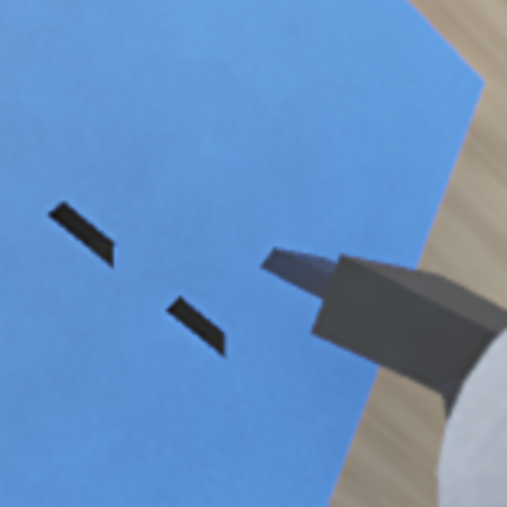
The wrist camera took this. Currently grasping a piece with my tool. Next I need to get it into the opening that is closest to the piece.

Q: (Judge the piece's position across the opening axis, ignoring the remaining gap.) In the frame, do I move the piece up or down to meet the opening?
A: up
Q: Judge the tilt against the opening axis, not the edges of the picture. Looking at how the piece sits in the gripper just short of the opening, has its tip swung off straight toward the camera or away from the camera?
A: Its tip has swung 5° toward the camera.
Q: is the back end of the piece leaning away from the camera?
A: yes
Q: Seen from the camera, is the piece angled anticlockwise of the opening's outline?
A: Yes
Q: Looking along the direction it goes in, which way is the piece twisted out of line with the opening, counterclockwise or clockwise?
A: It's twisted 23° counterclockwise out of line.
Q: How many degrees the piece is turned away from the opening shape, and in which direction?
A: 23° counterclockwise
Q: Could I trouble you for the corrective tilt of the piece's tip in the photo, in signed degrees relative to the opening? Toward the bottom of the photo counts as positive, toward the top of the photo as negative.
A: +20°
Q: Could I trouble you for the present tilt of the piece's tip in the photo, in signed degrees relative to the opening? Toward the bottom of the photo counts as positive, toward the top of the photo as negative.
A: -20°
